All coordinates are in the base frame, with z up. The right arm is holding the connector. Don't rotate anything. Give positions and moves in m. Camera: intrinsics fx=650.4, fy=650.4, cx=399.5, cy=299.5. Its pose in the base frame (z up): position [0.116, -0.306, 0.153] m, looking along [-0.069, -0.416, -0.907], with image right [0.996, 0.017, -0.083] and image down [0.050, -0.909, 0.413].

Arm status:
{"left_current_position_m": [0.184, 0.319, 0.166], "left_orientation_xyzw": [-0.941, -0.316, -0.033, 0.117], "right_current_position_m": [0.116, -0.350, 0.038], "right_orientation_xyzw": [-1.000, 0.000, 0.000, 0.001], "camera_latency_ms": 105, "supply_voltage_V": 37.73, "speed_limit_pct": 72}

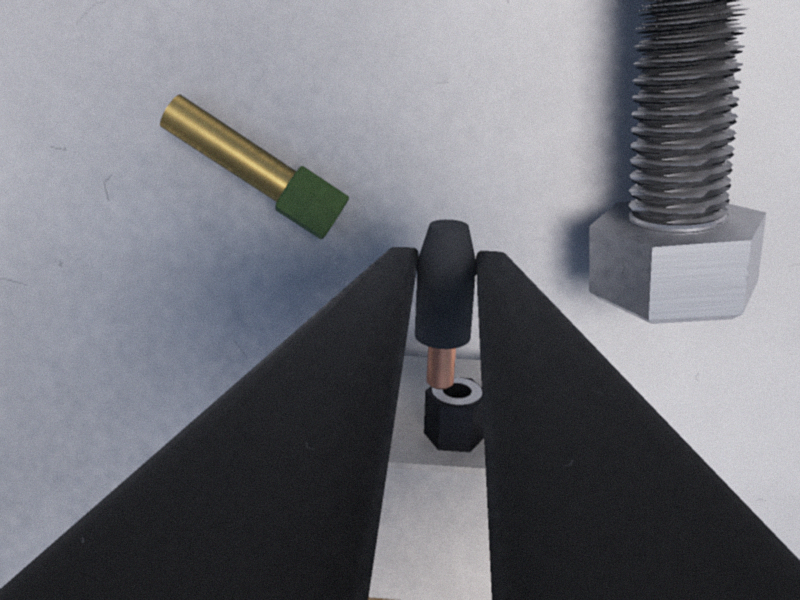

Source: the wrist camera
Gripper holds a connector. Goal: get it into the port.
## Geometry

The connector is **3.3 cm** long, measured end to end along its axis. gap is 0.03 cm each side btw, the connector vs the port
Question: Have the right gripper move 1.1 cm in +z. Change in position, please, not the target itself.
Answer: [0.000, 0.000, 0.011]
